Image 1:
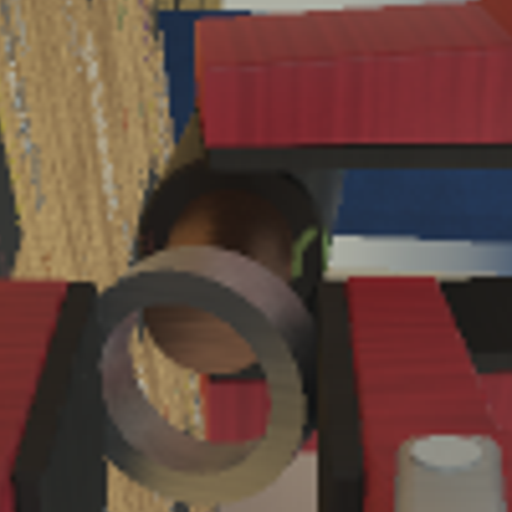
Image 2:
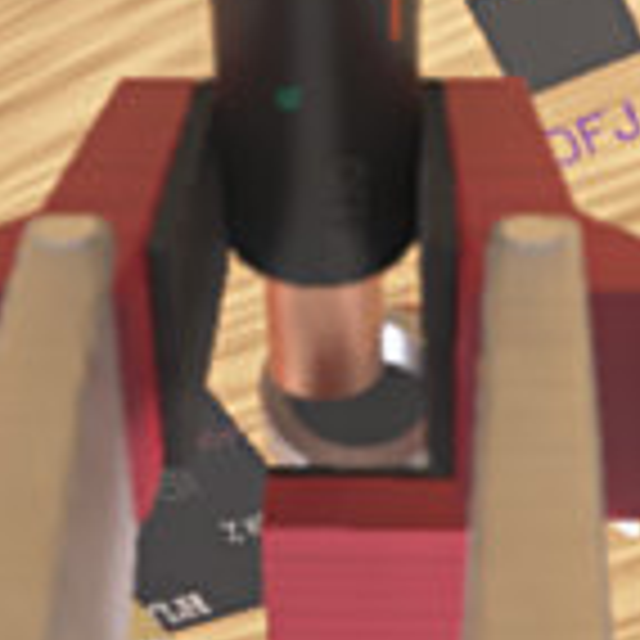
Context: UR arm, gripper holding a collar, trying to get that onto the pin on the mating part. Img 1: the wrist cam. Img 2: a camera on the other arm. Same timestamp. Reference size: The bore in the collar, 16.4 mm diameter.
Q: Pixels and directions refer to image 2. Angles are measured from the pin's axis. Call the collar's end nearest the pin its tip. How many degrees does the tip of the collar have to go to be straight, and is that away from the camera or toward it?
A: 15°, away from the camera
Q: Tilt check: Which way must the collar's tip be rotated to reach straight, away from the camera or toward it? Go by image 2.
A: The tip must be rotated 15° away from the camera.
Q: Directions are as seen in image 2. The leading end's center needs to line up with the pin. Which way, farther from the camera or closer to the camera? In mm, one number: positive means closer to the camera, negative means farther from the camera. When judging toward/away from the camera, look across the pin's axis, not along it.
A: -0.7
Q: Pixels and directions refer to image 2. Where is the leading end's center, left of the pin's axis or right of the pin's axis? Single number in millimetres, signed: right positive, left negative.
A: 3.6
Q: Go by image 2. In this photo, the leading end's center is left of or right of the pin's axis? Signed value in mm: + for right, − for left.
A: 3.6
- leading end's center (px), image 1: (212, 362)
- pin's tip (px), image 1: (210, 312)
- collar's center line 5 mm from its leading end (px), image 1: (190, 383)
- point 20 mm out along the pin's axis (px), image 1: (179, 404)
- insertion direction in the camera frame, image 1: [0.08, -0.40, 0.91]
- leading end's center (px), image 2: (360, 383)
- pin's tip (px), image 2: (326, 359)
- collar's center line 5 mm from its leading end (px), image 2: (361, 407)
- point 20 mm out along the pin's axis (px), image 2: (330, 486)
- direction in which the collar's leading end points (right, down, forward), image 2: [0.00, -0.65, -0.76]
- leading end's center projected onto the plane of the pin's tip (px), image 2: (360, 363)
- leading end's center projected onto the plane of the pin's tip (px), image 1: (216, 349)
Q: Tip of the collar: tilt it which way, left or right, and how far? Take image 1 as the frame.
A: 15° to the left
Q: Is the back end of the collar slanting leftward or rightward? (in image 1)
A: It slants leftward.
